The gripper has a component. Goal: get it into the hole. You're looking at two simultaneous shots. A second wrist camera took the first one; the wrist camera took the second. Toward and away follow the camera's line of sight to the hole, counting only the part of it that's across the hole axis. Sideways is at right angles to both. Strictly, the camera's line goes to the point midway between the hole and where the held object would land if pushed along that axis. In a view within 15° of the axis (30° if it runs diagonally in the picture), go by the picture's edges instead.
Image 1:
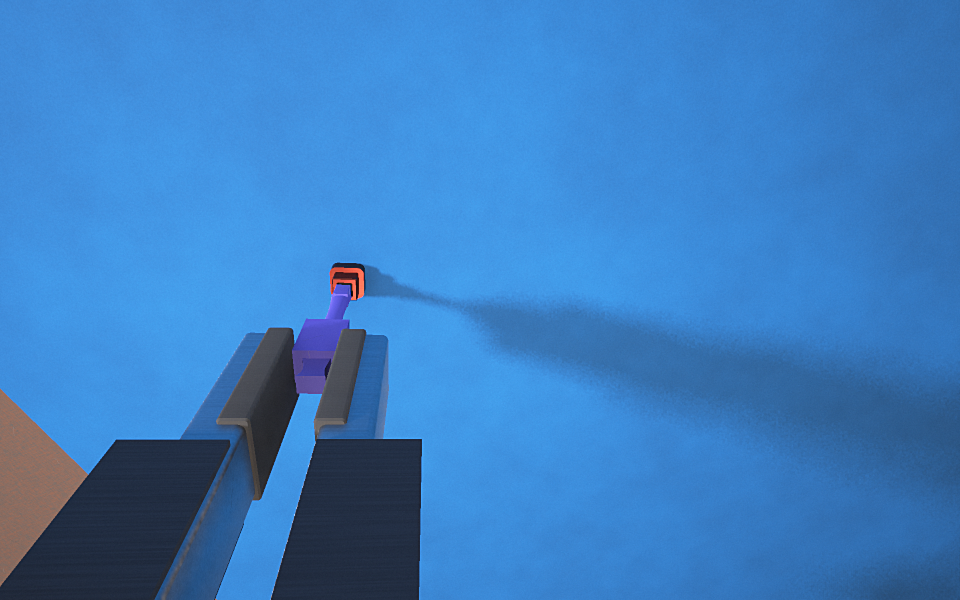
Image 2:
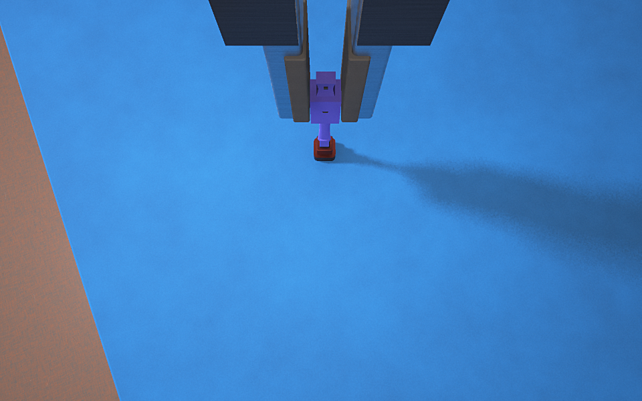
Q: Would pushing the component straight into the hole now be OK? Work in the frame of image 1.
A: Yes. It's lined up and straight, so guide it straight in.
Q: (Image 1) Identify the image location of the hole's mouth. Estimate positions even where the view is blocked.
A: (344, 290)
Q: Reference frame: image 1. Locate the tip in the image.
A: (343, 290)
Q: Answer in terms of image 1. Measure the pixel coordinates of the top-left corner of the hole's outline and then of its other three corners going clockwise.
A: (336, 282), (352, 282), (353, 297), (337, 296)
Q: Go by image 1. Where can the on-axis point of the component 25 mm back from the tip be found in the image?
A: (333, 319)
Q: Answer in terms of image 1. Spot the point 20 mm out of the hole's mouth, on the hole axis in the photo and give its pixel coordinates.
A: (337, 312)
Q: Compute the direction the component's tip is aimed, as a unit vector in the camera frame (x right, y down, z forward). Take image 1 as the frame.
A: [-0.08, -0.44, 0.90]
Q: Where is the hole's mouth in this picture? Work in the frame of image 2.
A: (324, 142)
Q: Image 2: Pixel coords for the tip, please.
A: (324, 142)
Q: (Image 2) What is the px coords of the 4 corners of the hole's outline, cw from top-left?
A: (319, 138), (329, 138), (330, 147), (319, 147)
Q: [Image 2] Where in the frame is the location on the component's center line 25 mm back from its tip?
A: (324, 123)
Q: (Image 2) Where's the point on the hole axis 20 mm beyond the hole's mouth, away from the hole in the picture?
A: (325, 127)
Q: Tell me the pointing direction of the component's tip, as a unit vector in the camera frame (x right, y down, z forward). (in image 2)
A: [0.00, 0.26, 0.97]
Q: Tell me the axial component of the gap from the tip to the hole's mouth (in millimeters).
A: 1
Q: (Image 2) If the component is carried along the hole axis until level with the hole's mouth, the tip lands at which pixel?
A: (324, 143)
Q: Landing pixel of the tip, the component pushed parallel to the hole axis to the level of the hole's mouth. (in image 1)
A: (343, 290)
